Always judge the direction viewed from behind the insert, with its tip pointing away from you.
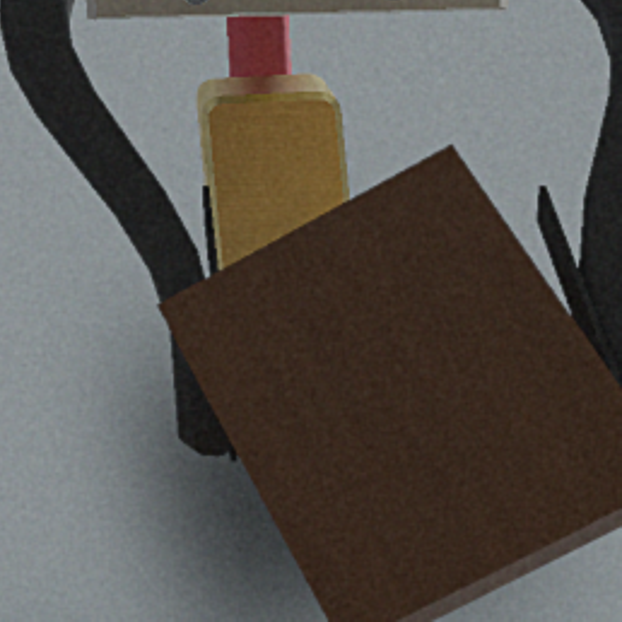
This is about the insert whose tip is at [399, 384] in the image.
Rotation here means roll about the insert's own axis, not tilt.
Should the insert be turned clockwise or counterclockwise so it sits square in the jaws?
Counterclockwise
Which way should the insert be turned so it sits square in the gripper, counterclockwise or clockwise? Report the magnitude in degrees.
Counterclockwise, 26°
